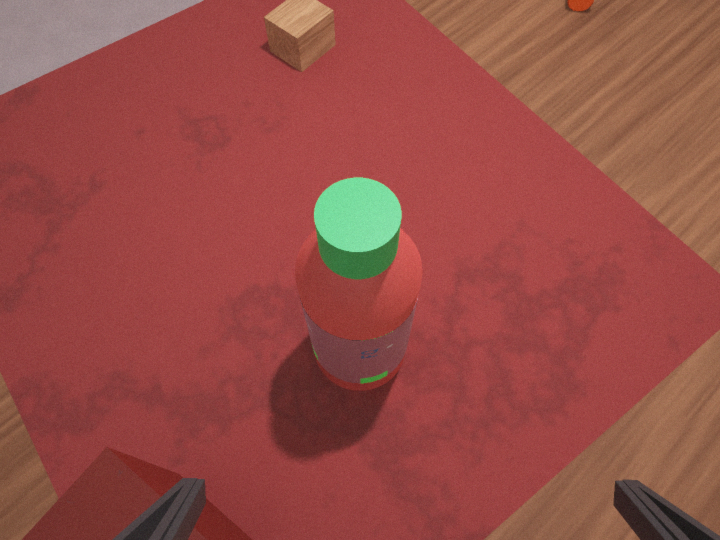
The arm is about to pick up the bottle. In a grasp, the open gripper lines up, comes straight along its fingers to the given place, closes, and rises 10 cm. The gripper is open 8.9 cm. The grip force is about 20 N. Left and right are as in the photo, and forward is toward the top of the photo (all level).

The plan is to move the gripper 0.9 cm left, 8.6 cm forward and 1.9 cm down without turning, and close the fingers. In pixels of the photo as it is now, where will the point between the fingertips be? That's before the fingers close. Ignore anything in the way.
[366, 205]

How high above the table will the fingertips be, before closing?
13.2 cm

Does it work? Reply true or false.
false

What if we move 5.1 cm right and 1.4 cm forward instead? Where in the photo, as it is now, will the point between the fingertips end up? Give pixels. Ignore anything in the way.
[628, 427]

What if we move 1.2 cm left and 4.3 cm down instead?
[356, 503]

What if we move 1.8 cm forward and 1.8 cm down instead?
[401, 423]

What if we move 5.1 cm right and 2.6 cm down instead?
[599, 499]

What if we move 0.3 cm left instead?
[396, 491]

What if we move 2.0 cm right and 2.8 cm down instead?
[477, 500]
